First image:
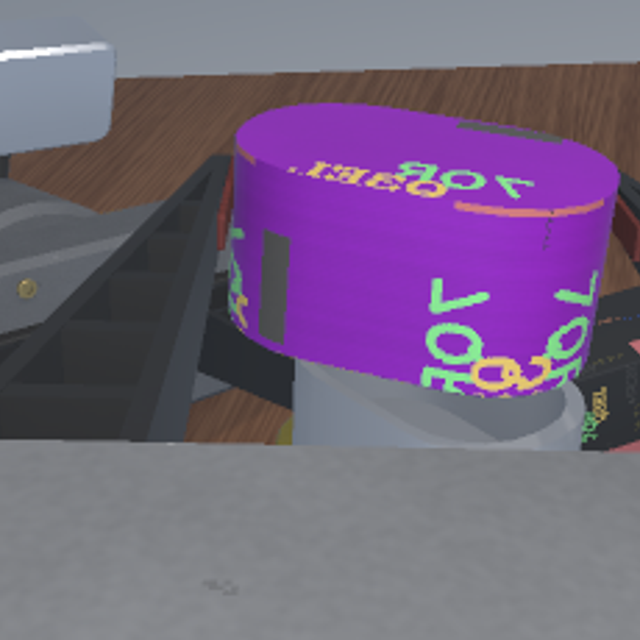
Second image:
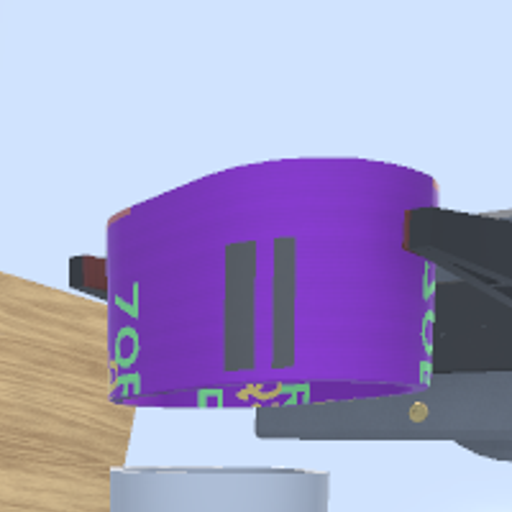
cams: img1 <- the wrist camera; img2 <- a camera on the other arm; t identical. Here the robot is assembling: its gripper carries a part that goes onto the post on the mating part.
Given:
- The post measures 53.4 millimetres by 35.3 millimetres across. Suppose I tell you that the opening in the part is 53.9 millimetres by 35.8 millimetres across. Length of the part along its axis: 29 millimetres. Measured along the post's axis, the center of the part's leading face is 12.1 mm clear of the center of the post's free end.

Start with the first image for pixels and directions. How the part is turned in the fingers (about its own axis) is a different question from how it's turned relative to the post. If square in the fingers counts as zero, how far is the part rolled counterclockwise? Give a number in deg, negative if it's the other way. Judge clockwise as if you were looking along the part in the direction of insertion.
-18

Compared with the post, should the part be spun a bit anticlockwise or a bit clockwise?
clockwise

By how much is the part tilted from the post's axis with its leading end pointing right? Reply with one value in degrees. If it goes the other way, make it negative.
-2

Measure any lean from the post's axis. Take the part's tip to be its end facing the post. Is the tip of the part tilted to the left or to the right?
The tip is tilted to the left.

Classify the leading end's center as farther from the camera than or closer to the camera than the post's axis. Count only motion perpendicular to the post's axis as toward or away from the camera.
closer

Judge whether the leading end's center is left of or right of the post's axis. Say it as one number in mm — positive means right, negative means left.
-5.2

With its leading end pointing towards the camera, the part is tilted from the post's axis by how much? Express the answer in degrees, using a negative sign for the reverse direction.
-1
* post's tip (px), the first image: (434, 371)
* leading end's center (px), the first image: (407, 320)
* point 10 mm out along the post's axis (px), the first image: (439, 318)
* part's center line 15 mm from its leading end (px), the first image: (416, 235)
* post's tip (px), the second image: (212, 469)
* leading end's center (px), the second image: (260, 396)
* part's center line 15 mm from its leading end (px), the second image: (261, 303)
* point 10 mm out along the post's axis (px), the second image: (214, 409)
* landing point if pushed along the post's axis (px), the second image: (257, 469)
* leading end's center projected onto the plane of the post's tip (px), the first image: (402, 385)
